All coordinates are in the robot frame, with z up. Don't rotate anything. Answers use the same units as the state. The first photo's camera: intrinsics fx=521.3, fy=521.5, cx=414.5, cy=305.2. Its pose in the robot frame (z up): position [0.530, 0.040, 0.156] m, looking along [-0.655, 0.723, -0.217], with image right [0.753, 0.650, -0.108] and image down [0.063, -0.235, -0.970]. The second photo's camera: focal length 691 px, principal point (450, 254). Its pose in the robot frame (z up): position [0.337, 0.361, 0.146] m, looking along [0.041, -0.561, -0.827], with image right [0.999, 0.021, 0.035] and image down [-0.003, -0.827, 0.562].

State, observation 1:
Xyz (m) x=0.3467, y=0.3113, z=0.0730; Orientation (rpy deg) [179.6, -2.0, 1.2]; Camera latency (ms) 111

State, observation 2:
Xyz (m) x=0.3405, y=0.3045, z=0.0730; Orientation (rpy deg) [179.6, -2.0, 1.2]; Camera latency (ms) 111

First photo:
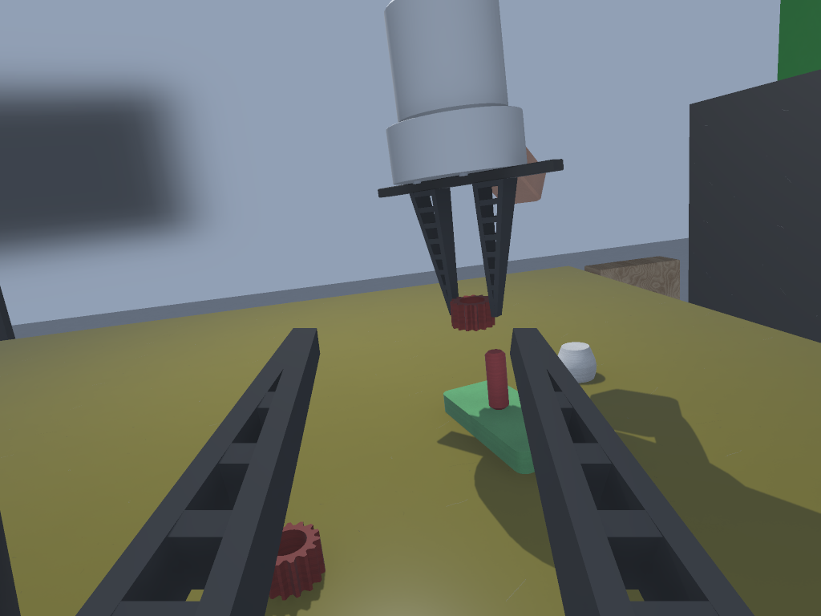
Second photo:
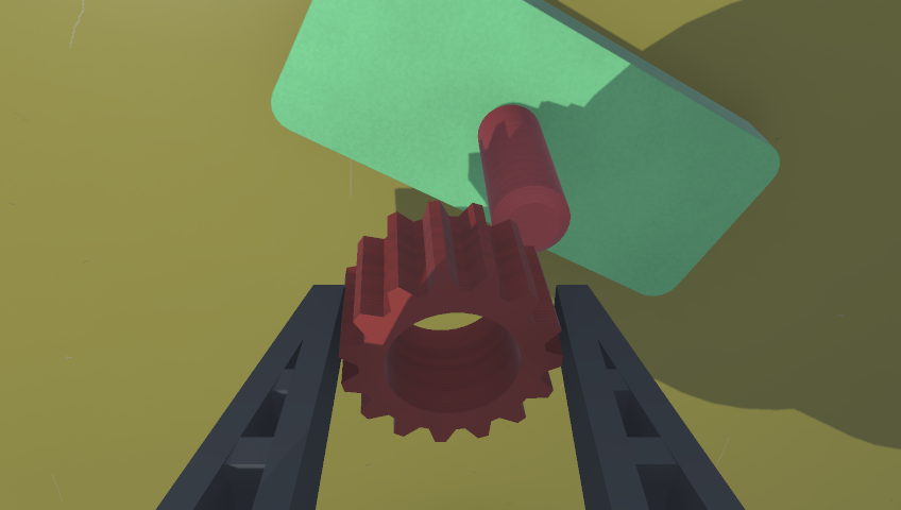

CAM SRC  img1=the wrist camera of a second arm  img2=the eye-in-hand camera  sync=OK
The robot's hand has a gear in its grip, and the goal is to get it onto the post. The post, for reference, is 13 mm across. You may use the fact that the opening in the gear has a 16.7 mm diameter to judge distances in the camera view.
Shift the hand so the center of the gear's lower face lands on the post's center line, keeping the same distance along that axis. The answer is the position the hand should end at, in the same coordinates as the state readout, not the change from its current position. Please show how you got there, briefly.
Now at x=0.3405, y=0.3045, z=0.0730
Move by x=0.0148, y=-0.0002, z=0.0000
x: 0.3405 + 0.0148 = 0.3553
y: 0.3045 - 0.0002 = 0.3043
z: 0.0730 + 0.0000 = 0.0730
Answer: x=0.3553, y=0.3043, z=0.0730
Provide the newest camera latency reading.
111 ms
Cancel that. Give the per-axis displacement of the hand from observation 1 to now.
x=-0.0062, y=-0.0068, z=0.0000
